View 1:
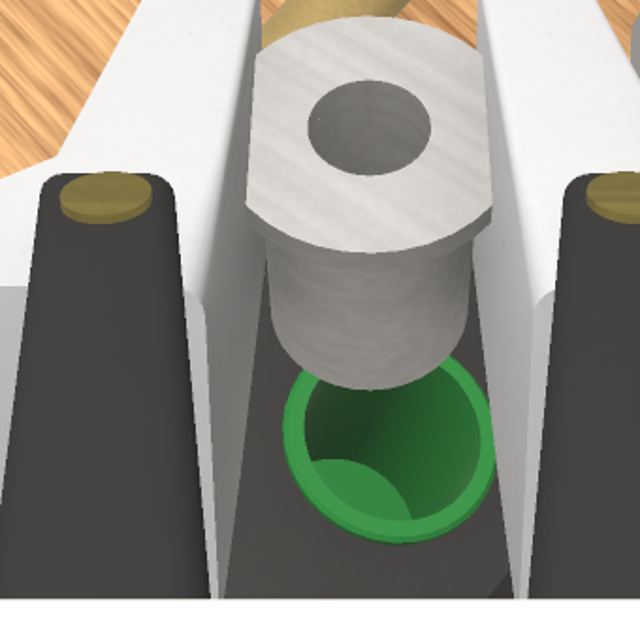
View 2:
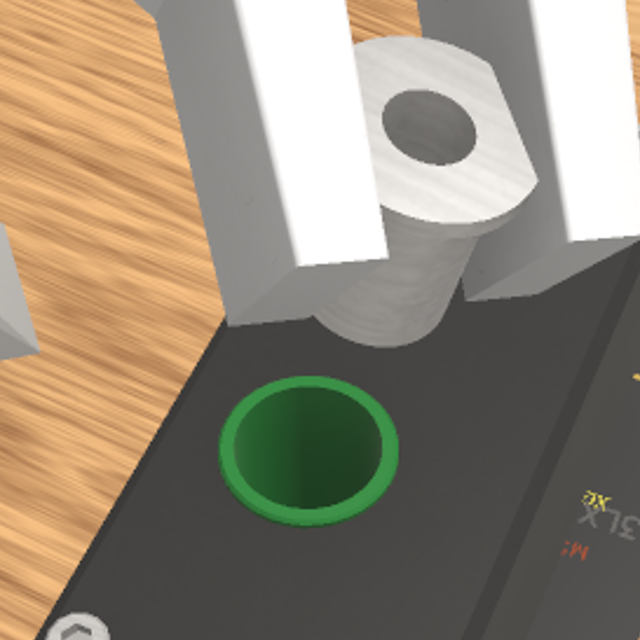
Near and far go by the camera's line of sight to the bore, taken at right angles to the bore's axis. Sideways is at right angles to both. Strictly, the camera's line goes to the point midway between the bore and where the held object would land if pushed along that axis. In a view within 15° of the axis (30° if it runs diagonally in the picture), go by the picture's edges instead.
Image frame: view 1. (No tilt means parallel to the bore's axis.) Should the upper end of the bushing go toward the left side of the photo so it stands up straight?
No
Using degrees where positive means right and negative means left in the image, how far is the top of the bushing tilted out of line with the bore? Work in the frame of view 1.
-13°
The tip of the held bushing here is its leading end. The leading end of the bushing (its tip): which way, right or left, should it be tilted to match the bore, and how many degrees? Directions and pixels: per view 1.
Left, 13°
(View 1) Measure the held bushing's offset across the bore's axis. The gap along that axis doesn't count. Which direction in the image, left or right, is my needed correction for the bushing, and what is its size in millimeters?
Right, 6 mm
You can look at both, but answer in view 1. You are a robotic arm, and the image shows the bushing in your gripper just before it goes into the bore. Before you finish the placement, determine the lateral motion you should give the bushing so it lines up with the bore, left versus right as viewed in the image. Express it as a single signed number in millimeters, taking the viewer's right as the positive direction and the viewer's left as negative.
+6 mm
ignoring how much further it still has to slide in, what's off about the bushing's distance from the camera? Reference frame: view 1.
it's too close
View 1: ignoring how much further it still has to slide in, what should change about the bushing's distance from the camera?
make it farther
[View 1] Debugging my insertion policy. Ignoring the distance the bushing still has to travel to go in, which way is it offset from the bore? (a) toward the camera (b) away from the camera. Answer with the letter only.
a
